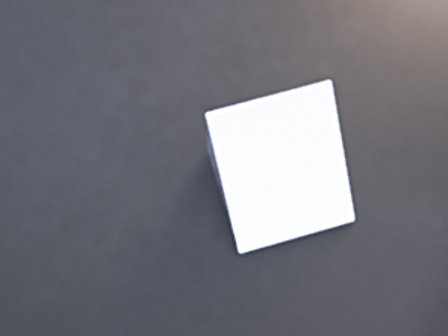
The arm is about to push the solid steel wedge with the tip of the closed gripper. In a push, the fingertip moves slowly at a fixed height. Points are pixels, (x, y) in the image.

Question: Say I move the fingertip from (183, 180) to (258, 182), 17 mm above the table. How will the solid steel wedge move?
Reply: It slides, and turns counterclockwise by about 15° (seen from above).
